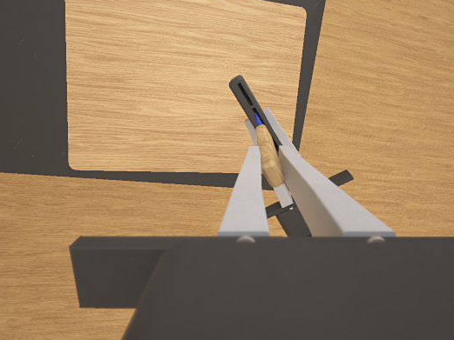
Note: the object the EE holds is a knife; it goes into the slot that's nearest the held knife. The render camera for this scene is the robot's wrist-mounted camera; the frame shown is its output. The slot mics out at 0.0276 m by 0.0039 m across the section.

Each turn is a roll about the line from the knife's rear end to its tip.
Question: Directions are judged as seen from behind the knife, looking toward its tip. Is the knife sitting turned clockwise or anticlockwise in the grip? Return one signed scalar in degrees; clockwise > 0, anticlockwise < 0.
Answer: -31

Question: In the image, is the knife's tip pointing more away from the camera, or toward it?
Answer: Away
